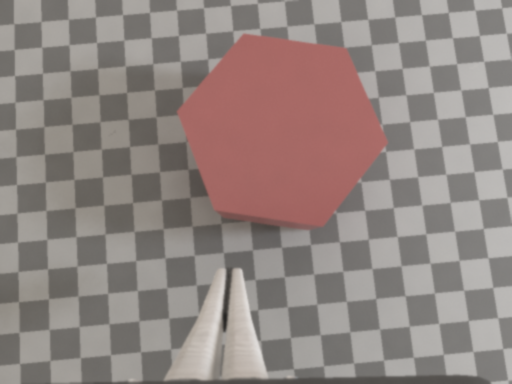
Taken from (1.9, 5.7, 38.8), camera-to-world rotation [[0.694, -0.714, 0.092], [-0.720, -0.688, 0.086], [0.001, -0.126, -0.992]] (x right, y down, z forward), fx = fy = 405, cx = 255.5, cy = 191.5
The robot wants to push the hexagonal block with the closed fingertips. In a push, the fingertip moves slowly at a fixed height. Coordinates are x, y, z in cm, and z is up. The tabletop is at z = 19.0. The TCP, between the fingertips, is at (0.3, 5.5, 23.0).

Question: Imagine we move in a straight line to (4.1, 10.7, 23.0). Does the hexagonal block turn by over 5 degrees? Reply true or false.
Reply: true

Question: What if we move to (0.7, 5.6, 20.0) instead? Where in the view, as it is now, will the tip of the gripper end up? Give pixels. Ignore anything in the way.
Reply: (239, 262)

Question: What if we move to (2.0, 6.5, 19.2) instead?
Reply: (244, 228)

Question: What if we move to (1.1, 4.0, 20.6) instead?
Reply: (271, 282)

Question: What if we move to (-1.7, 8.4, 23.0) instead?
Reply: (140, 260)
